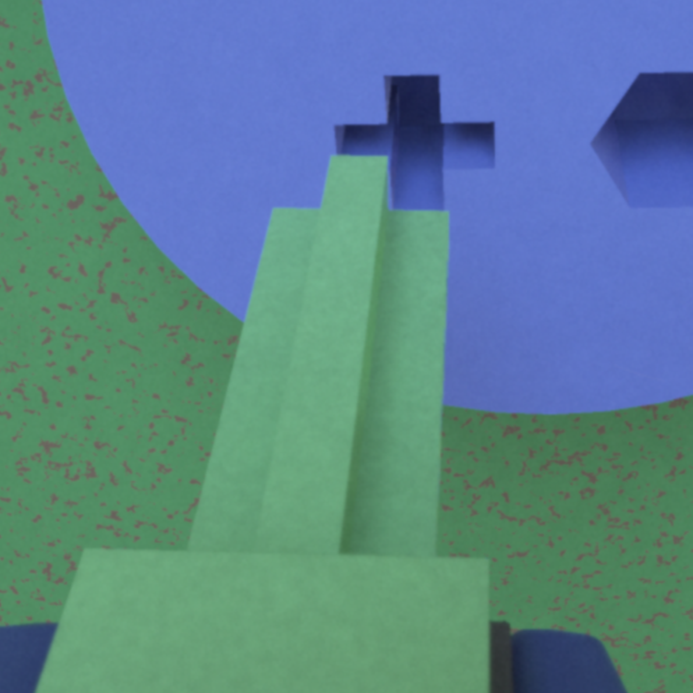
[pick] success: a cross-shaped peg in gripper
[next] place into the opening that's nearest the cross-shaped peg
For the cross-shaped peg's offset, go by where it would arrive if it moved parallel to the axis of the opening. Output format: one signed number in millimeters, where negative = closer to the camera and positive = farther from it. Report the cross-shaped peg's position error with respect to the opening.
-2
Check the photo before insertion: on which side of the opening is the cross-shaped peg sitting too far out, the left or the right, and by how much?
The left, 4 mm
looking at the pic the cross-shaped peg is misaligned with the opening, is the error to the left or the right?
to the left
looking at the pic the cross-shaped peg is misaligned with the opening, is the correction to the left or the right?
to the right
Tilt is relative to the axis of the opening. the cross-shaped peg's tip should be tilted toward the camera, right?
yes
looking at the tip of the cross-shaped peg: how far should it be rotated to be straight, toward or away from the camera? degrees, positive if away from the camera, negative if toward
-2°
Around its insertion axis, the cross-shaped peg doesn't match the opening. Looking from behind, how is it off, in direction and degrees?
Clockwise by 2°
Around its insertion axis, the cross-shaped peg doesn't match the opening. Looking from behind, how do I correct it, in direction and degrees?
Counter-clockwise by 2°
